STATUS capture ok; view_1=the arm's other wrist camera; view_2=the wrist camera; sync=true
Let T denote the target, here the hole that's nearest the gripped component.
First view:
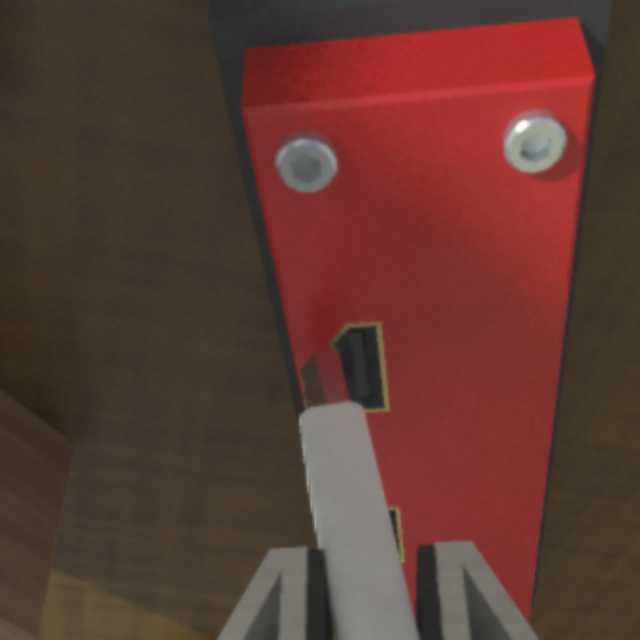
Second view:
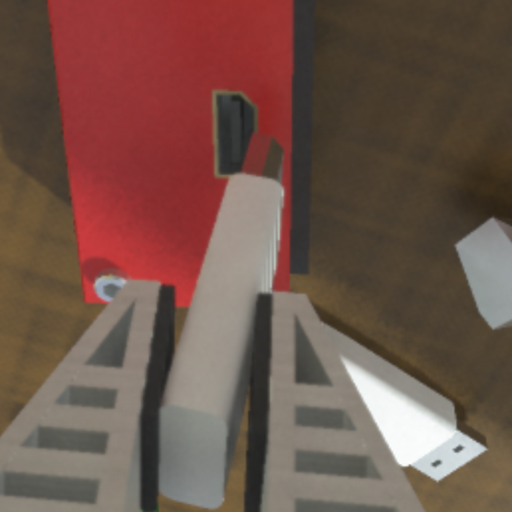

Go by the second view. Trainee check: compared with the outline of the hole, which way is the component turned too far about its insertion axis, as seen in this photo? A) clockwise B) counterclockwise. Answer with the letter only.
A
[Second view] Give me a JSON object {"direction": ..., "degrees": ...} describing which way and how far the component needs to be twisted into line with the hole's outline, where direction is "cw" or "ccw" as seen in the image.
{"direction": "ccw", "degrees": 4}
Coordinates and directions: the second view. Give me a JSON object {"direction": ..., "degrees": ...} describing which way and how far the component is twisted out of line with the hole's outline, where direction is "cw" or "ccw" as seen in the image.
{"direction": "cw", "degrees": 4}
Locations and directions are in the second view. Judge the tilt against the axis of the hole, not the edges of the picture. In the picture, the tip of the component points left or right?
right
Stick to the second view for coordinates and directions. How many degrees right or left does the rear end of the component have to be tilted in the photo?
9° right.
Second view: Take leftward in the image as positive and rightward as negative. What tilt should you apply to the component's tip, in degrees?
9°
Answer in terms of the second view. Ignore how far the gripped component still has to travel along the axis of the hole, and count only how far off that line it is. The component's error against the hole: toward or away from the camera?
Away
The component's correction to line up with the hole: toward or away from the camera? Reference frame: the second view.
Toward
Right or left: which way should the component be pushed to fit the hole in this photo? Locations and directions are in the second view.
It should be pushed to the left.
